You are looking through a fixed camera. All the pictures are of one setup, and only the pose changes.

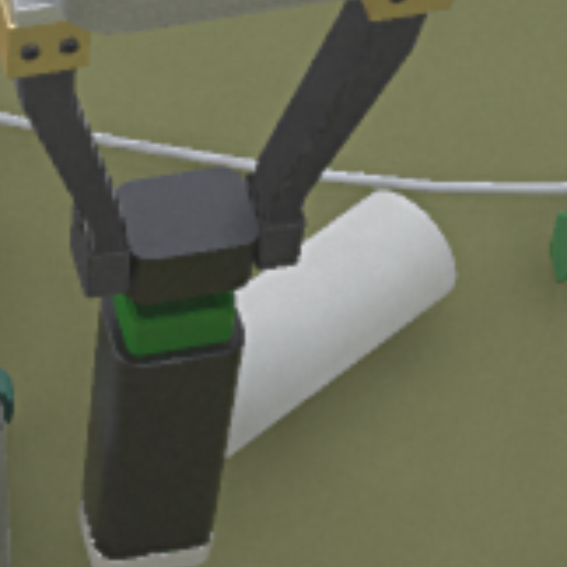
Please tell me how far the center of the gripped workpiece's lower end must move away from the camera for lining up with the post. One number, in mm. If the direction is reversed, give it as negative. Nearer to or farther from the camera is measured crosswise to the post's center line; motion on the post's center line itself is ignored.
0.0
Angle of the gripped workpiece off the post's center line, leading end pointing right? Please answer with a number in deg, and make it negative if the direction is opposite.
0
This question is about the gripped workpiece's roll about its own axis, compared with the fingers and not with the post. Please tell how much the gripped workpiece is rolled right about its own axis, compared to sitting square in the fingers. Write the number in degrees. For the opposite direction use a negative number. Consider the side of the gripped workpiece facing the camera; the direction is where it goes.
0
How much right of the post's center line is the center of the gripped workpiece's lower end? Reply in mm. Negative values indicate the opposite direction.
0.0
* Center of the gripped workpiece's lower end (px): [180, 258]

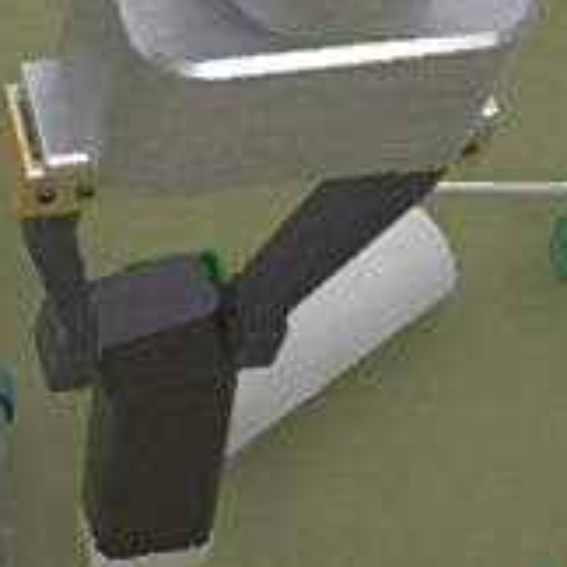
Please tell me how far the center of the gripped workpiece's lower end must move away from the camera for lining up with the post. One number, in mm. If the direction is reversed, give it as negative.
24.0
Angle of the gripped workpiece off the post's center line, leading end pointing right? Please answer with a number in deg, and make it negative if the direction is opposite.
16
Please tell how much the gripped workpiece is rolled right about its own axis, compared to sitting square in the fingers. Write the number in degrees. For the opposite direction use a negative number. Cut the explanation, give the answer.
-2
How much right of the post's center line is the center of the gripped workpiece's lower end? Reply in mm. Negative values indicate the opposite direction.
-1.8
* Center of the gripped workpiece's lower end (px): [159, 355]

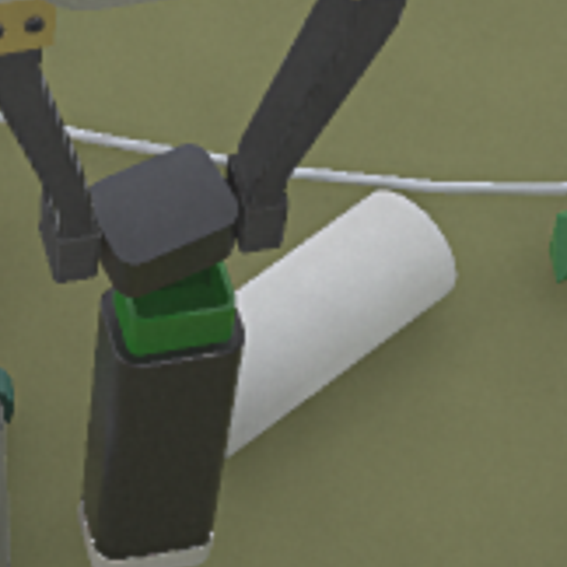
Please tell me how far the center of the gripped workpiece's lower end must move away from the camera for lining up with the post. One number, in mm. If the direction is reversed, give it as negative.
2.6
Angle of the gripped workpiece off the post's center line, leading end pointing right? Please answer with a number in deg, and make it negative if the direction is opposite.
1
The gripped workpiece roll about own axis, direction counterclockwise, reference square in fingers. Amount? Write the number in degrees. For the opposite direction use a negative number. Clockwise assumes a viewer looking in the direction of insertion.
13
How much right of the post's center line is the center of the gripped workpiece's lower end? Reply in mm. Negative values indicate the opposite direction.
-5.2
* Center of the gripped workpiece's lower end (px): [159, 238]

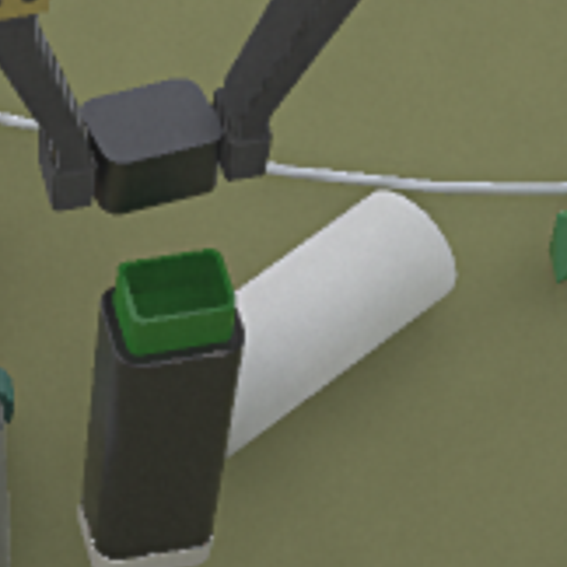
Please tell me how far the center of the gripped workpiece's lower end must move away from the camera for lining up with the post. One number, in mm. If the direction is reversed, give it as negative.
-27.5
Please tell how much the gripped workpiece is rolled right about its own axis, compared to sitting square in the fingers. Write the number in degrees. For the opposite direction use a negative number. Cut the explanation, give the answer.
8
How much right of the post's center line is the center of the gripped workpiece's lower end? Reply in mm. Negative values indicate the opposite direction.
-10.3
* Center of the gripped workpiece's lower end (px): [146, 172]

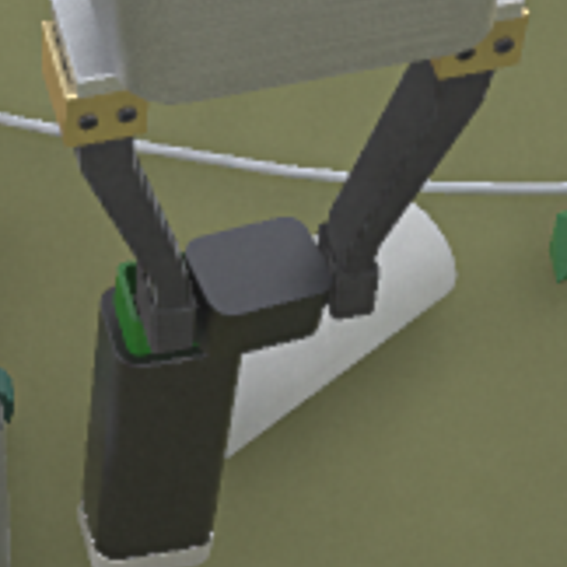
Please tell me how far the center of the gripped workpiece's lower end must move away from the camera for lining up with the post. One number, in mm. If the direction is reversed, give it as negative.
5.0
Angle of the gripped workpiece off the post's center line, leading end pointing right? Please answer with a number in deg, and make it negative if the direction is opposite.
-4
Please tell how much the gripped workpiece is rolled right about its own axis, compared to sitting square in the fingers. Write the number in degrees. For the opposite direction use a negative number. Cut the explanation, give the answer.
8
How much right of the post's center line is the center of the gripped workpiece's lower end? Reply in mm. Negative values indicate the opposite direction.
16.7
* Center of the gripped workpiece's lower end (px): [246, 310]

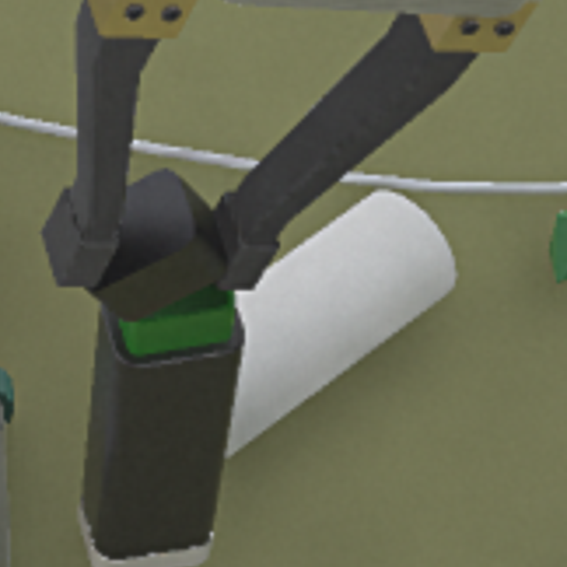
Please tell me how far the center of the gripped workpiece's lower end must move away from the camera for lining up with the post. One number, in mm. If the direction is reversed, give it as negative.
1.5
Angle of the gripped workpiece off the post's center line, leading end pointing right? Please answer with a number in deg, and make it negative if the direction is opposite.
29
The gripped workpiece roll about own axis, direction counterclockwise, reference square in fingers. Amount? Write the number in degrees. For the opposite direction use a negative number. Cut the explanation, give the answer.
0
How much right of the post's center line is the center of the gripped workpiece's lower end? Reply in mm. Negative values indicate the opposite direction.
-3.5
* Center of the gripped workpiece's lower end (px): [164, 262]

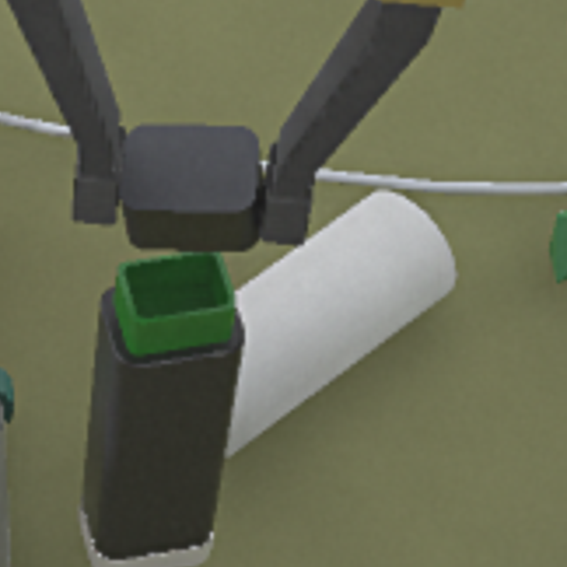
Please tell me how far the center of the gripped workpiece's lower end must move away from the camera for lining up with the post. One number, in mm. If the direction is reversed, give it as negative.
-2.1
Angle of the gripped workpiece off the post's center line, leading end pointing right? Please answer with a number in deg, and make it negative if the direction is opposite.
9
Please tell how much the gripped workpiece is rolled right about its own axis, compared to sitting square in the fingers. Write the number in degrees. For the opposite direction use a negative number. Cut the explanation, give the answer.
0
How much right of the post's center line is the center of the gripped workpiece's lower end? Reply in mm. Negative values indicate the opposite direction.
2.0
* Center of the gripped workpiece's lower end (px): [195, 209]

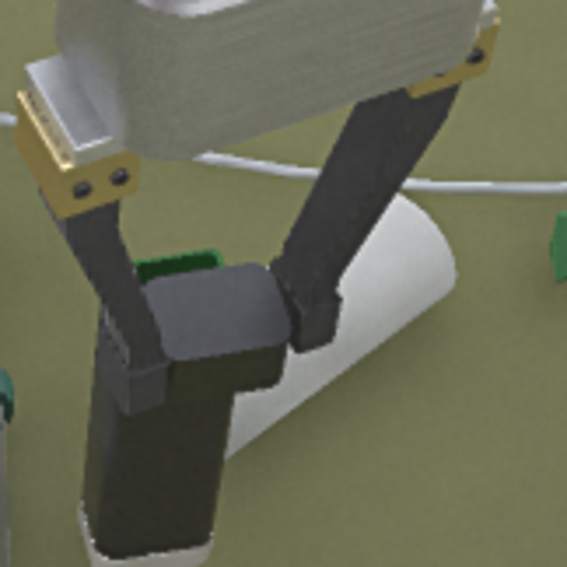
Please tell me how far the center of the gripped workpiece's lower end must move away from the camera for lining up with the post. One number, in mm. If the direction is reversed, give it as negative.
24.6
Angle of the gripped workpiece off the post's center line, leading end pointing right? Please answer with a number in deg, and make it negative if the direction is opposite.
0
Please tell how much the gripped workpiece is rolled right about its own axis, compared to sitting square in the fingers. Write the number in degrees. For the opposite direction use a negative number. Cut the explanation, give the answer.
-12
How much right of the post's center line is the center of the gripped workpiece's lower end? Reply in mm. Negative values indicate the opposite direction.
9.7
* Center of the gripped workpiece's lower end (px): [209, 355]
